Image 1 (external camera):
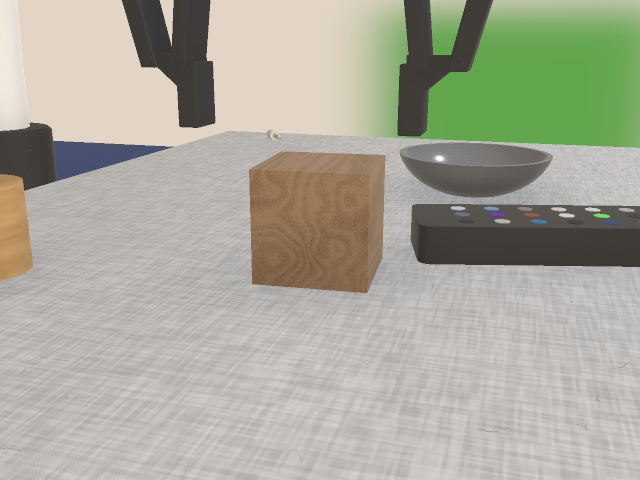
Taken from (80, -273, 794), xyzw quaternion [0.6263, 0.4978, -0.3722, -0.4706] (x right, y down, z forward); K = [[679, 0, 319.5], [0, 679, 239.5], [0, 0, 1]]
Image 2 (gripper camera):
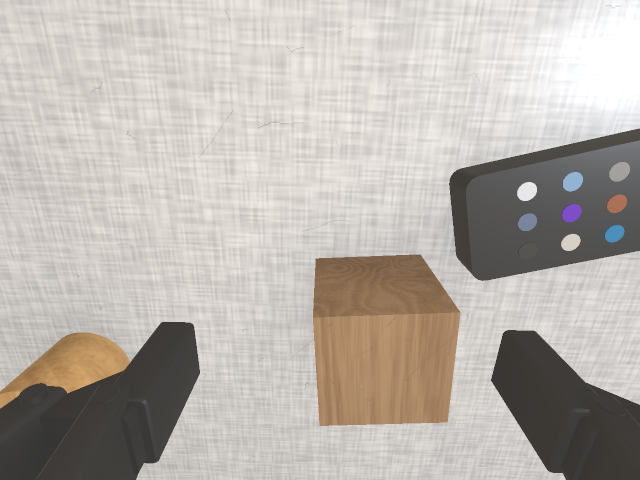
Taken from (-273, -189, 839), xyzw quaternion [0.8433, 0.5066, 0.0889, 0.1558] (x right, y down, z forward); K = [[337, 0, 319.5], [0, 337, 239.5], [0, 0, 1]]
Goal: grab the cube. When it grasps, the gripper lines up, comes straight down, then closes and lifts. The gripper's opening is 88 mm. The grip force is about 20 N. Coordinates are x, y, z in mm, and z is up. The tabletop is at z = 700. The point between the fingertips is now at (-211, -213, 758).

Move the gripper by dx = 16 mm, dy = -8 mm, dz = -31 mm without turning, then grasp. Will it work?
Yes

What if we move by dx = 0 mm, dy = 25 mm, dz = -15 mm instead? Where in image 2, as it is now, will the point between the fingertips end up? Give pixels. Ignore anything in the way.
(414, 291)

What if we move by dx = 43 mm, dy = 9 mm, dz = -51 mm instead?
(397, 338)

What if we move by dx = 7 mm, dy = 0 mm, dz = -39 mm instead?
(347, 301)

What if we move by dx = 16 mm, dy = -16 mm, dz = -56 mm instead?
(323, 310)
